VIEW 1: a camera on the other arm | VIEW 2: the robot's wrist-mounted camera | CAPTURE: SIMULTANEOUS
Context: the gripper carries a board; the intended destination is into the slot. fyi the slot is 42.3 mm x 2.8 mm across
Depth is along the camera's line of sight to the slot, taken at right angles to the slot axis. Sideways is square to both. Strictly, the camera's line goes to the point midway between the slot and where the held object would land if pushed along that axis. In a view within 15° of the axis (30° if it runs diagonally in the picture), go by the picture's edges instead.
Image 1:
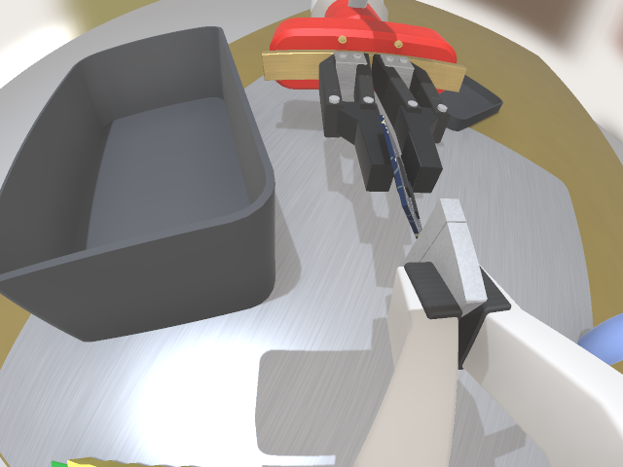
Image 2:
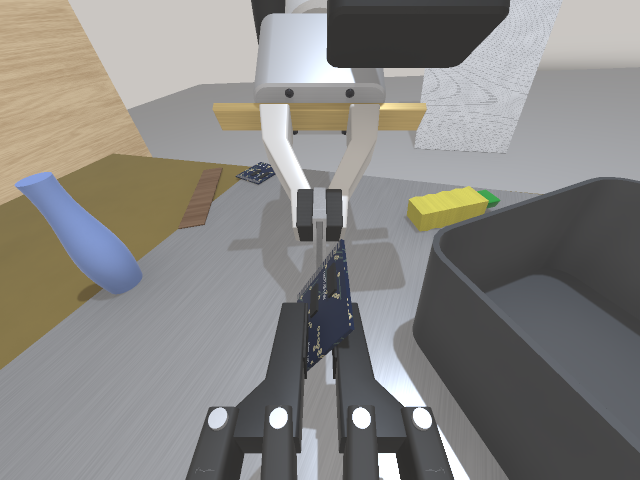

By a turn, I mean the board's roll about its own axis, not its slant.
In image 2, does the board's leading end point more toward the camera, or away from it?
Away
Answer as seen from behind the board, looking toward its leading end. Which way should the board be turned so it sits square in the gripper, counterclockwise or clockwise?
Counterclockwise
